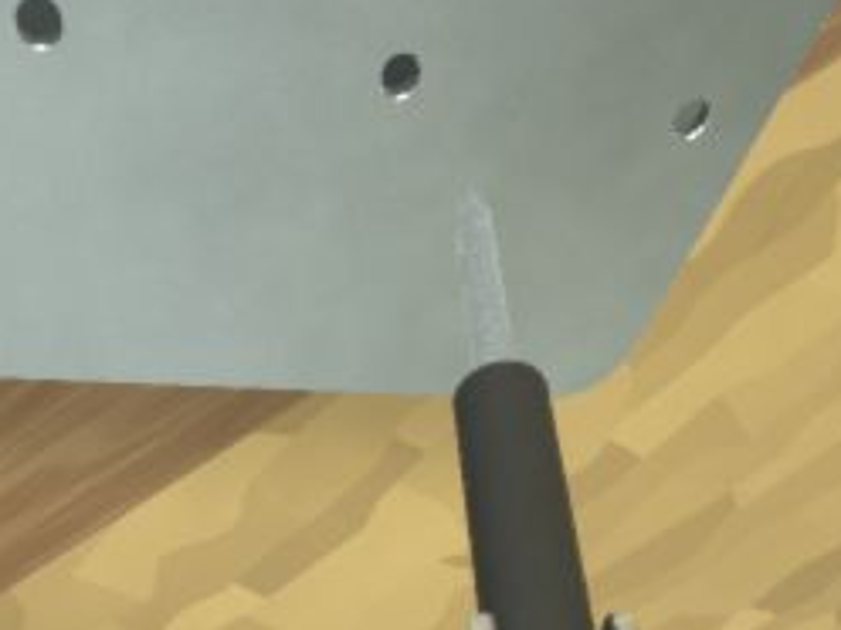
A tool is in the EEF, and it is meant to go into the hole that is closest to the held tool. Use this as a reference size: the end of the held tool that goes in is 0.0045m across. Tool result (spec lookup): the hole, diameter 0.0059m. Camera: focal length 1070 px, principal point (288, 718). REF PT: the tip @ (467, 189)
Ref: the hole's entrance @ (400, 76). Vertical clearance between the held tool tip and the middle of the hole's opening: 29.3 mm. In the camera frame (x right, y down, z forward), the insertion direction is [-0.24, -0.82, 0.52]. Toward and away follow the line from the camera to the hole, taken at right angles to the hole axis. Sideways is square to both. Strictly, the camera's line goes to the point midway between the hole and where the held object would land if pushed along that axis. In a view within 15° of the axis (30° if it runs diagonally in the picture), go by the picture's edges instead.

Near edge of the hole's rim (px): (391, 59)
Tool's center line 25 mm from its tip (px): (486, 312)
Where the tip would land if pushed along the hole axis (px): (401, 75)
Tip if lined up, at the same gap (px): (467, 190)
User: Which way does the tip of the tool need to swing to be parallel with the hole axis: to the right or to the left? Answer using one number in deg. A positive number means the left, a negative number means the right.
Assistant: +11
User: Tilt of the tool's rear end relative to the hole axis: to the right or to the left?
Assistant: Left
